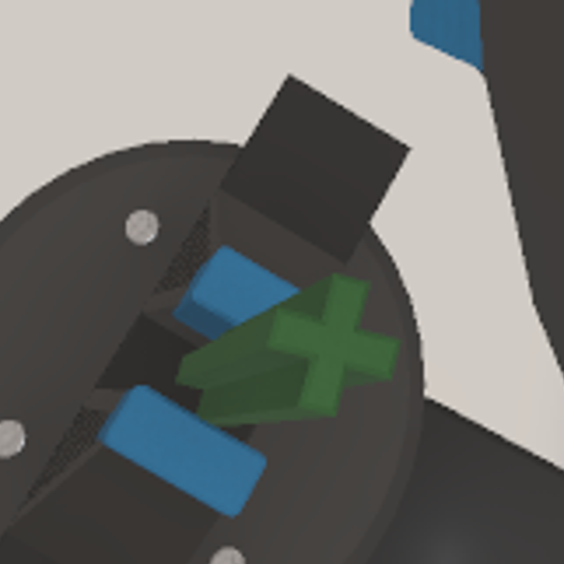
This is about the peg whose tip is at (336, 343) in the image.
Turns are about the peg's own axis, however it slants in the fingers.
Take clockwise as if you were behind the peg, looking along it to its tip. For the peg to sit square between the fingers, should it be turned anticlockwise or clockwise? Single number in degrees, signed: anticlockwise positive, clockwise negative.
15
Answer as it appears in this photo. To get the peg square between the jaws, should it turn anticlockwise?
No
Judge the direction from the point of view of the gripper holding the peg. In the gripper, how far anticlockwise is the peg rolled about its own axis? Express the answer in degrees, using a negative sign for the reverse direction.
-15
